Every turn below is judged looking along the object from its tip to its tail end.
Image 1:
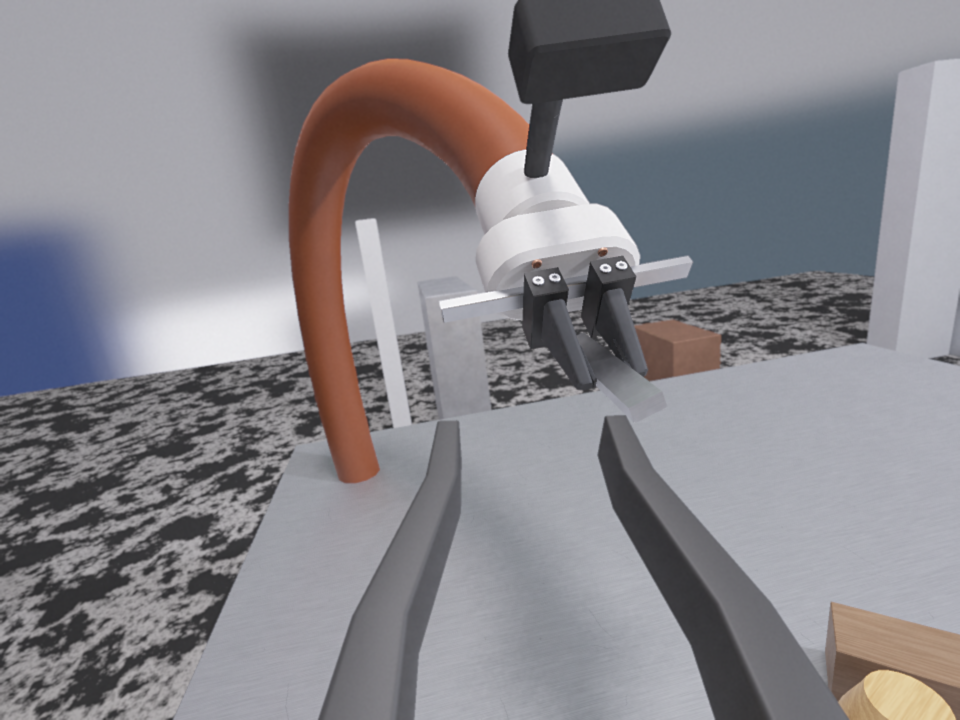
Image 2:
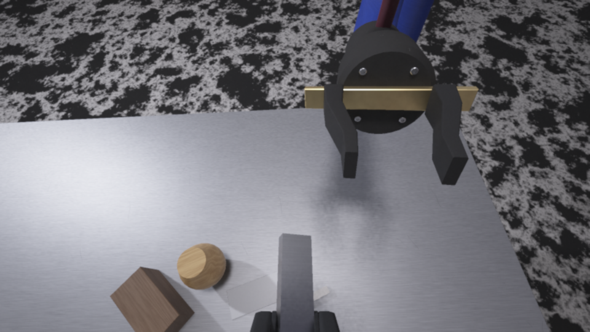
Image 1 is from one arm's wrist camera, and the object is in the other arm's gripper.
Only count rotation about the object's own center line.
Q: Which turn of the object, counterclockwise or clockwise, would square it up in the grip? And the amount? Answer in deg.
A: clockwise, 17°
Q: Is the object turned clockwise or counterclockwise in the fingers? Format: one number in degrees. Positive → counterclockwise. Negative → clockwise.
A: 17
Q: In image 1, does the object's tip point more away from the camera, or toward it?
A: toward
